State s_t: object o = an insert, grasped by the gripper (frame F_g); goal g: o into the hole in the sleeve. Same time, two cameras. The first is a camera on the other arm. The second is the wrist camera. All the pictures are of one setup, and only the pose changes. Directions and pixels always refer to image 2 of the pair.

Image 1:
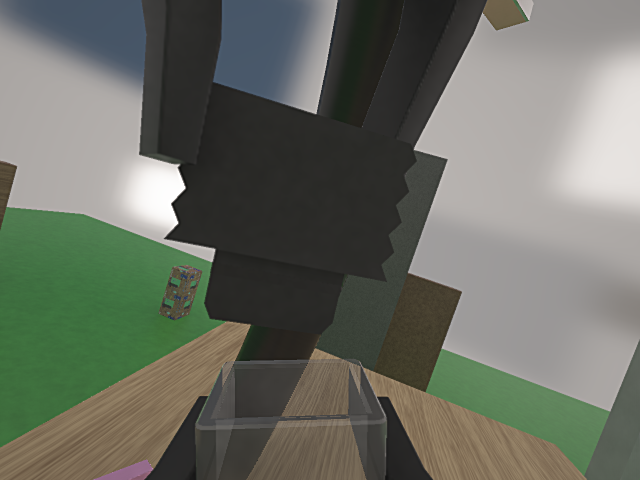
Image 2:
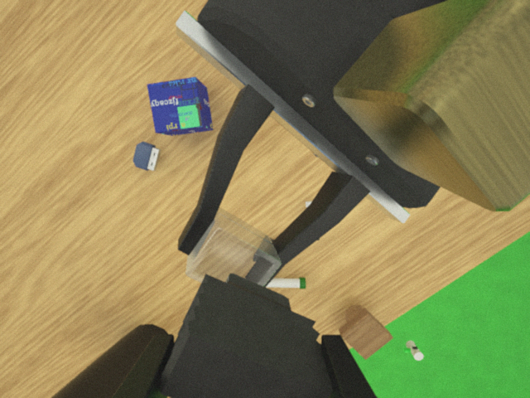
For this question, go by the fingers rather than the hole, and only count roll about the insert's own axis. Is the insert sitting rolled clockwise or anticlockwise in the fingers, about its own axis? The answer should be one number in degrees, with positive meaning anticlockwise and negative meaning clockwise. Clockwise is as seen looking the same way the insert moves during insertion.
-25.6
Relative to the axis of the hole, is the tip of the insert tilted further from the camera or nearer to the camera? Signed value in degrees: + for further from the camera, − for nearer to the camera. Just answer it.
8.9
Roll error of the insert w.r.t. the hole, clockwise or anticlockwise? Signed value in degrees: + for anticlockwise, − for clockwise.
9.4
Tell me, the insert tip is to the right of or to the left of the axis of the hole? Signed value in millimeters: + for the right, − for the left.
3
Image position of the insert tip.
(250, 299)
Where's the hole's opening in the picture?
(234, 268)
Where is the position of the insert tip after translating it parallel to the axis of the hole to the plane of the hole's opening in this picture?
(245, 275)
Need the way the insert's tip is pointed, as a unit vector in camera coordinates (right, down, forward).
[-0.01, -0.22, 0.97]

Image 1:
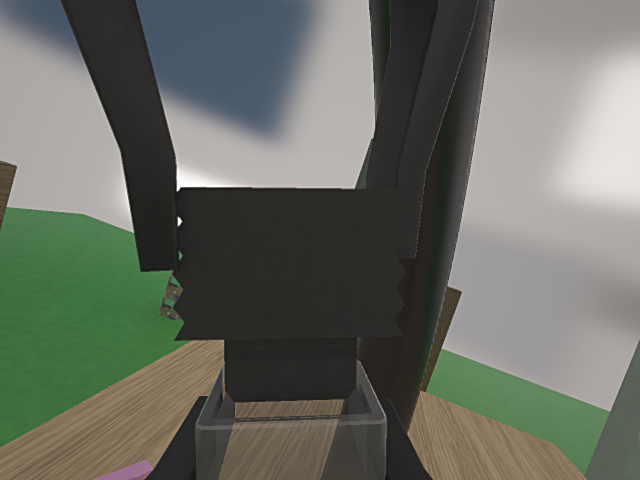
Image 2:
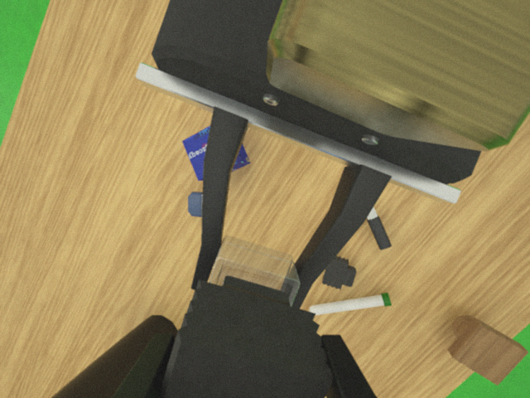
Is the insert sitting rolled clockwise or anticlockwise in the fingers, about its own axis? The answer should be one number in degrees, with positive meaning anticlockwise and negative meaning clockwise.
-17.8
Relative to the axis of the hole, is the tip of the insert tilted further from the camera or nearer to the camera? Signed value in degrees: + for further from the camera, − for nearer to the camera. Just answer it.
0.0
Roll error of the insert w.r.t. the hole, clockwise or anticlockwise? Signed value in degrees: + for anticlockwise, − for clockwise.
0.0
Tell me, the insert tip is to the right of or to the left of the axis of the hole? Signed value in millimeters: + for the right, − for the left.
0
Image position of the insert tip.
(250, 299)
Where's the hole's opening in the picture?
(249, 298)
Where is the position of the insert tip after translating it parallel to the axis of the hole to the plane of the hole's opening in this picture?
(250, 297)
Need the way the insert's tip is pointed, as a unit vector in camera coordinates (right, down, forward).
[-0.01, -0.22, 0.97]

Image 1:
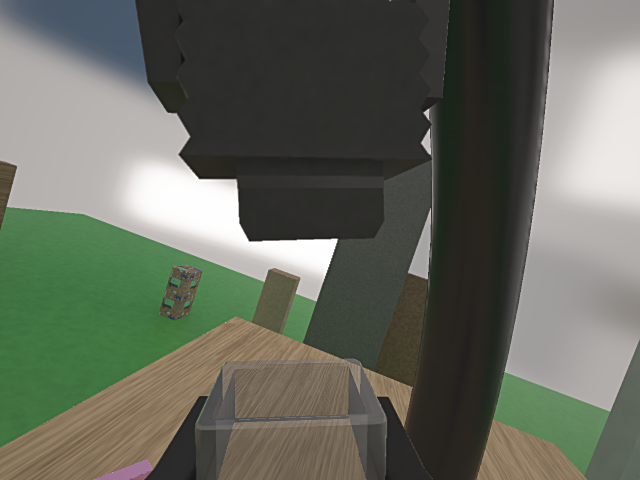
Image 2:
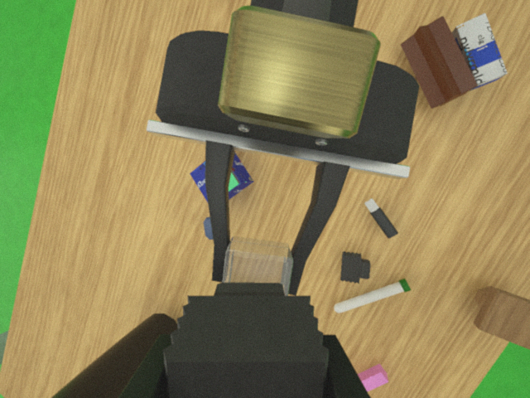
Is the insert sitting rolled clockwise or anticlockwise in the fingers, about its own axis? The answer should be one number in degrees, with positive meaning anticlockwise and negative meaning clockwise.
0.0
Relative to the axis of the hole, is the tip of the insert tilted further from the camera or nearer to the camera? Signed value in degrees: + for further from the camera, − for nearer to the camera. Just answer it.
-4.1
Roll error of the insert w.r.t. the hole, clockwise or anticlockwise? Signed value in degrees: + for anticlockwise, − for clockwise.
7.0
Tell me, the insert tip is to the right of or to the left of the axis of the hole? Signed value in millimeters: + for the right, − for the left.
-2
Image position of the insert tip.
(250, 299)
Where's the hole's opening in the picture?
(256, 278)
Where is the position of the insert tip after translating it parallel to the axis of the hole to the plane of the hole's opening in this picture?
(253, 267)
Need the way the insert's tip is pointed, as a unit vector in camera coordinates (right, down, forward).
[-0.01, -0.22, 0.97]

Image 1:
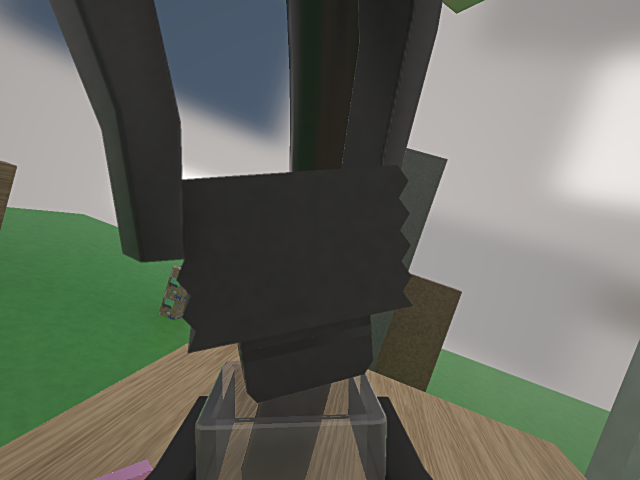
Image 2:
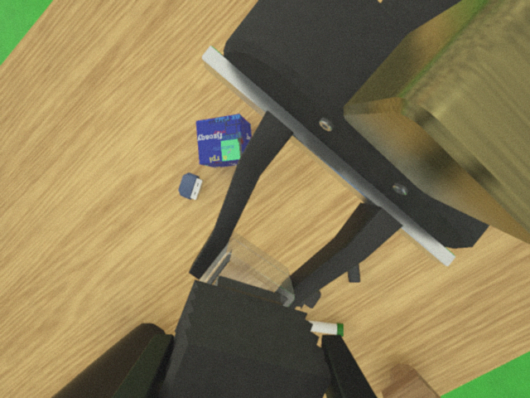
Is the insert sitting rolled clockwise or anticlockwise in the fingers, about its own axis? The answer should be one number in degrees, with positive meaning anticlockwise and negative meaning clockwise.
-21.9
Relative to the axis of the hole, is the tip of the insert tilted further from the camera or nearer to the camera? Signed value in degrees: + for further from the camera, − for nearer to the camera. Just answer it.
0.8
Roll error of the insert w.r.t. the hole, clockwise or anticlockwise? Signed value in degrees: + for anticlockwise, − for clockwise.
13.9
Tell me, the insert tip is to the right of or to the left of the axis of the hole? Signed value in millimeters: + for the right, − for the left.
-1
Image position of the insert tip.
(240, 299)
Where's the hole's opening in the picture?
(243, 298)
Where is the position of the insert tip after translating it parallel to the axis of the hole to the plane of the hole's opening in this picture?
(241, 293)
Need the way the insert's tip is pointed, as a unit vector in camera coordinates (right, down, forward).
[-0.13, -0.22, 0.97]

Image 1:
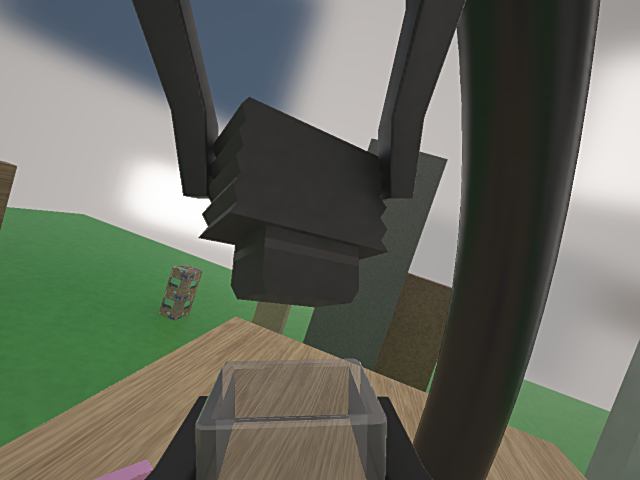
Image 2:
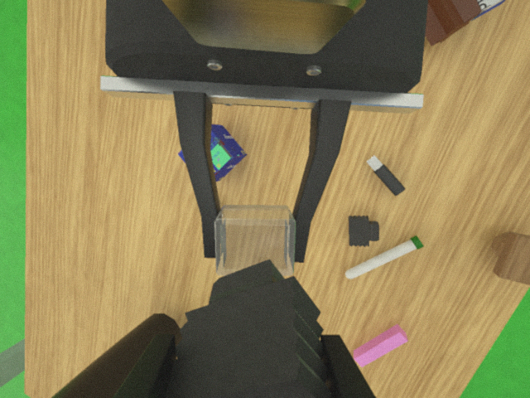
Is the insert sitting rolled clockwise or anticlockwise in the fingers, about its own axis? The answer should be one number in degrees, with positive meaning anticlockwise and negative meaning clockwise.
30.8
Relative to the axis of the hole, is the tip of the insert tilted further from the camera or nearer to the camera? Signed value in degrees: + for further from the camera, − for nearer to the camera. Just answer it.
-21.6
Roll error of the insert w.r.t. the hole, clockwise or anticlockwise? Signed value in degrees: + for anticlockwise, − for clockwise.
30.3
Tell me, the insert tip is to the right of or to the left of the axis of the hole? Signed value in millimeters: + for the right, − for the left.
0
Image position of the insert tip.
(253, 280)
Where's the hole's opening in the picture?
(255, 248)
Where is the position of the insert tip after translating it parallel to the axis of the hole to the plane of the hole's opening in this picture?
(254, 260)
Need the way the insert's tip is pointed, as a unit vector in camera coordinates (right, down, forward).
[0.05, -0.57, 0.82]
